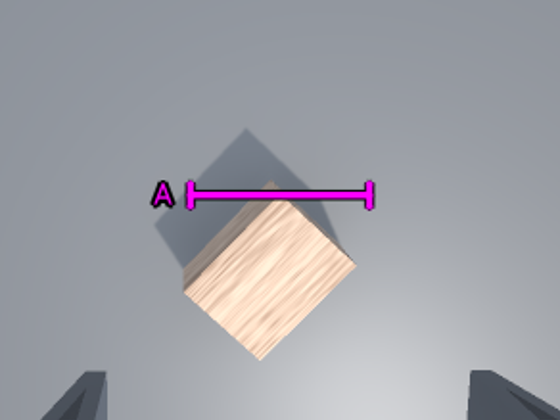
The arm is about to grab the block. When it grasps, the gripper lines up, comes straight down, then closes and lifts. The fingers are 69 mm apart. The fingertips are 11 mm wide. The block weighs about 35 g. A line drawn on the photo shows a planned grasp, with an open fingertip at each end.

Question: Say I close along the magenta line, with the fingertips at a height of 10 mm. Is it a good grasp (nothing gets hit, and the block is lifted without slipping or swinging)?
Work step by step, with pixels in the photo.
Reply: Open fingertips: [190, 195] and [369, 195]
Way in: clear.
The fingers overlap it by 19 mm from their tips.
They meet a corner or a slope.
That's too steep for friction to hold.
Answer: No
